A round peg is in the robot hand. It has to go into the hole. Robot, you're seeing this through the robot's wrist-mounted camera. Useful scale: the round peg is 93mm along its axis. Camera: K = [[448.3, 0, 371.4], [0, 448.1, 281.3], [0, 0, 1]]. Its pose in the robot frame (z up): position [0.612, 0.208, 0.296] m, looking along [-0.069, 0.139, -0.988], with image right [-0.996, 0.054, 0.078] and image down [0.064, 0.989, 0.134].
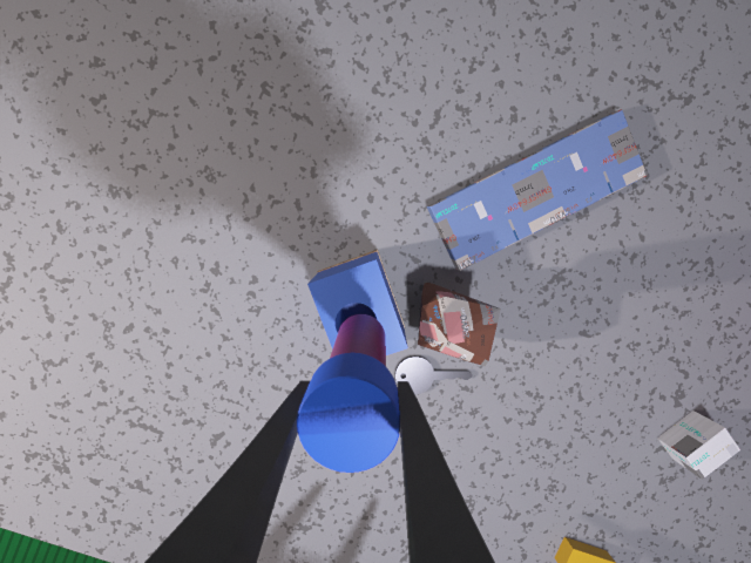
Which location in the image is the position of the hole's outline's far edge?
[352, 343]

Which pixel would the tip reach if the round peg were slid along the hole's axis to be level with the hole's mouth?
[364, 322]

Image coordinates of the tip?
[361, 336]

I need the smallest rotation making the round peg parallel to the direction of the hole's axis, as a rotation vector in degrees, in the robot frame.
[0, 0, 0]

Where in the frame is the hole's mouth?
[356, 323]

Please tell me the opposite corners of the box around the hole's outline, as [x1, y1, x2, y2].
[335, 302, 377, 344]

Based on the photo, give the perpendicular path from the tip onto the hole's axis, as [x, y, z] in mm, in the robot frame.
[4.3, 0.6, -0.5]

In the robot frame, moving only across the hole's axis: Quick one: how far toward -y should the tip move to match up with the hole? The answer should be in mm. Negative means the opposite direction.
-1

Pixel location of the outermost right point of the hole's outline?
[377, 327]

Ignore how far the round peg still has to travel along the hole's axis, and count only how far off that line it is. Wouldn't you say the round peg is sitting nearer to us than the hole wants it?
Yes

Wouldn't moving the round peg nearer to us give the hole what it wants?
No

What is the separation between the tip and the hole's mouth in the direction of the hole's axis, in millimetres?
27 mm

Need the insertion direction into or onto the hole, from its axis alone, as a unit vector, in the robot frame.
[-0.10, -0.03, -0.99]

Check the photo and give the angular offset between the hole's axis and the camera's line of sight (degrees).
15°

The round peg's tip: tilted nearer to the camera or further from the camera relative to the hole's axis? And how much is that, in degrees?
0°

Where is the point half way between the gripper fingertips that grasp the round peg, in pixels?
[354, 385]

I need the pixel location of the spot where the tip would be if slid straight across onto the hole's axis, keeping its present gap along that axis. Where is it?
[353, 337]

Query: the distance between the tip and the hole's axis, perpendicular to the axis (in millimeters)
4 mm
